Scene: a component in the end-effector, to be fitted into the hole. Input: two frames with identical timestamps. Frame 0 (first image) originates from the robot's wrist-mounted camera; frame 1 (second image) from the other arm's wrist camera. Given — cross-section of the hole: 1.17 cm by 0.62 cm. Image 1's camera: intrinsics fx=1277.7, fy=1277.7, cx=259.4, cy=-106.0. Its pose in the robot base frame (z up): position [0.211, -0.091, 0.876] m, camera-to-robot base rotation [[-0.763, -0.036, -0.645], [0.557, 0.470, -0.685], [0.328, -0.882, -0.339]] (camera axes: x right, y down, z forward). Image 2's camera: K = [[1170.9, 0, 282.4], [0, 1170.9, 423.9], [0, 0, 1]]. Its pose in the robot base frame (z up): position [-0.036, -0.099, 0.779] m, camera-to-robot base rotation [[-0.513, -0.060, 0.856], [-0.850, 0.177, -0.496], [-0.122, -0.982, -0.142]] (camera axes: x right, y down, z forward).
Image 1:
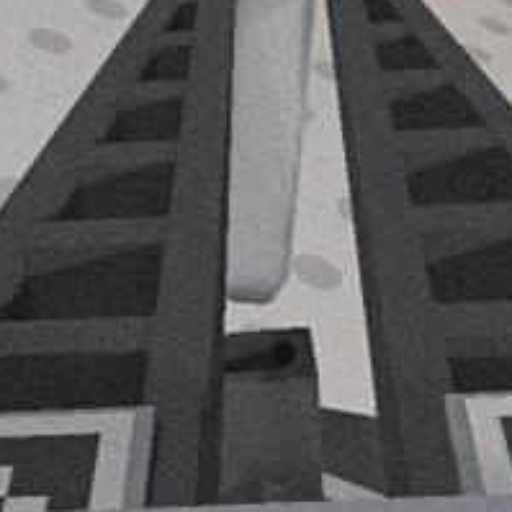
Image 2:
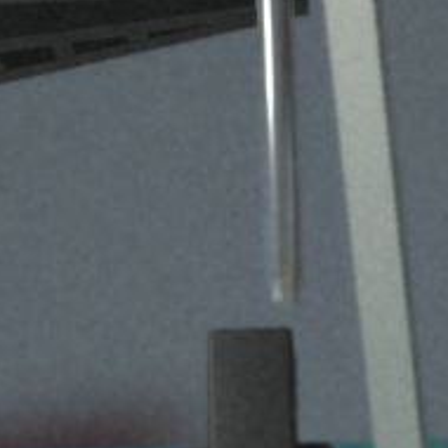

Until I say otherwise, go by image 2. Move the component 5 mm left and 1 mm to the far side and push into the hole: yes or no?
No. Swing the component's back end 7 degrees to the far side, pivoting on its leading end. Turn it 5 degrees counterclockwise, as seen from its back end. Then make that move, and guide it straight in.
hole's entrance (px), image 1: [251, 355]
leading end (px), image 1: [249, 297]
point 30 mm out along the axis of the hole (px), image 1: [239, 148]
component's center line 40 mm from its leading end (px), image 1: [273, 16]
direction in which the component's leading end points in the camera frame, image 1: [-0.07, 0.95, 0.30]
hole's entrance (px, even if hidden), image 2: [253, 346]
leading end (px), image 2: [286, 304]
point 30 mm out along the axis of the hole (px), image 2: [249, 143]
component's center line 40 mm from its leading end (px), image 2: [276, 24]
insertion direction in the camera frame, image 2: [0.02, 0.97, -0.23]
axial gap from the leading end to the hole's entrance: 6 mm
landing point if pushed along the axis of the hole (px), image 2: [287, 343]
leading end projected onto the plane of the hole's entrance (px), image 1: [252, 333]
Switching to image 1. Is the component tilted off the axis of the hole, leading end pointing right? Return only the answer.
no
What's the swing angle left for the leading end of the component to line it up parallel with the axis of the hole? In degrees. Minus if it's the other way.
-7
